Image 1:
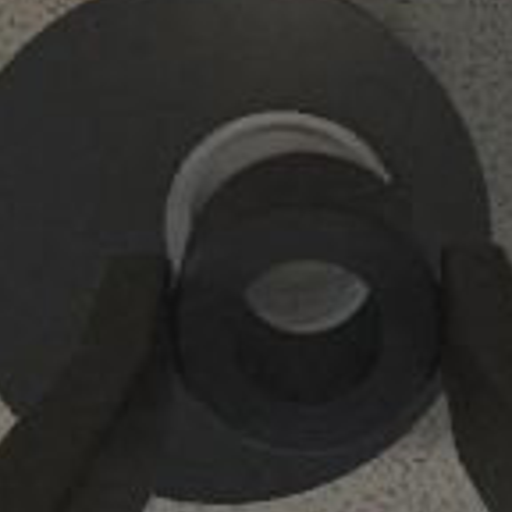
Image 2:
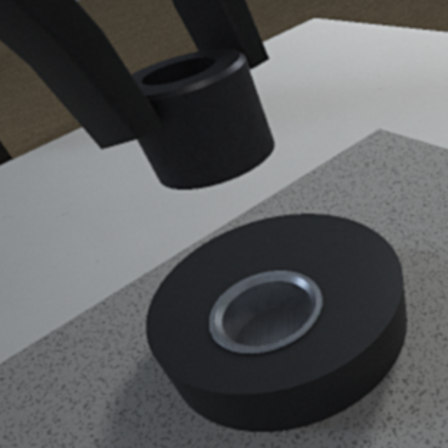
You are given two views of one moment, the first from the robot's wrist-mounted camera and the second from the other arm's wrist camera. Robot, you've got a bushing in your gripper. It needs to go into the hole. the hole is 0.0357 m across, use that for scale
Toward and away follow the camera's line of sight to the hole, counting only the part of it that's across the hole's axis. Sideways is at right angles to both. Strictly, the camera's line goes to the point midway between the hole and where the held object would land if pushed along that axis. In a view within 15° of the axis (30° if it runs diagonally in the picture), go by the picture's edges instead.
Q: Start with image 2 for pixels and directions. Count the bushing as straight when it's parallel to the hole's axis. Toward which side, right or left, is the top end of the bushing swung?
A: left
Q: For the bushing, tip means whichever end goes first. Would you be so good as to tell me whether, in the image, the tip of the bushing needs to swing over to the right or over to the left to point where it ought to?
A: It needs to swing 3.3° over to the left.
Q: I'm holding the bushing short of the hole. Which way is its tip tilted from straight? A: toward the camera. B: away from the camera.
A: A
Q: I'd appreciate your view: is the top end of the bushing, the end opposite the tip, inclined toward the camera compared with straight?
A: No
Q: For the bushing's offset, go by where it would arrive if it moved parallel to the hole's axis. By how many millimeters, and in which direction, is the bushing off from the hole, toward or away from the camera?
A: 9.2 mm toward the camera
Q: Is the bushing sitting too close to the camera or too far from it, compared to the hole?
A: Too close
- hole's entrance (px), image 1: (282, 226)
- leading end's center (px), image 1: (305, 269)
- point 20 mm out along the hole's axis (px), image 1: (281, 251)
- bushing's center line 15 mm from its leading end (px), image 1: (306, 308)
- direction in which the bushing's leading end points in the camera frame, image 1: [-0.01, -0.30, 0.95]
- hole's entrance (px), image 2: (265, 308)
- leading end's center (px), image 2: (217, 158)
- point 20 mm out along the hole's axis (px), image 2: (250, 269)
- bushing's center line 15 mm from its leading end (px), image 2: (194, 105)
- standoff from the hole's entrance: 67.3 mm
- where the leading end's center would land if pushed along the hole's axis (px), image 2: (277, 320)
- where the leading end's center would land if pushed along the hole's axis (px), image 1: (302, 181)
